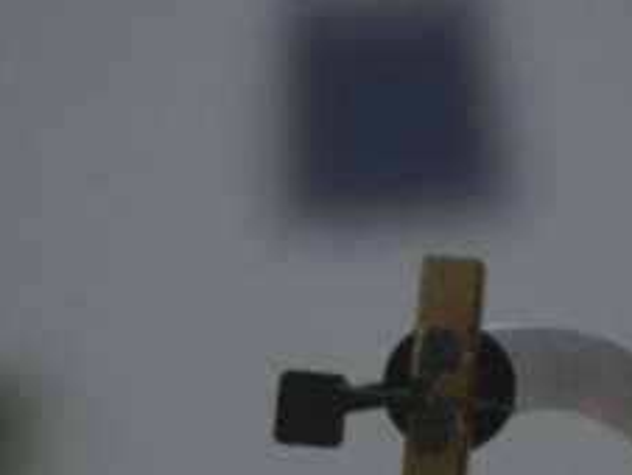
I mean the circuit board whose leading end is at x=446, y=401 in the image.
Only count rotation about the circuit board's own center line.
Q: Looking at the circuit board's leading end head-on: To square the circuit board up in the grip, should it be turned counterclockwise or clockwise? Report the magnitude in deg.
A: 2° counterclockwise

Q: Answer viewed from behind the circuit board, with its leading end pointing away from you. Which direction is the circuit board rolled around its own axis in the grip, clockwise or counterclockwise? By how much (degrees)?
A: 2° counterclockwise
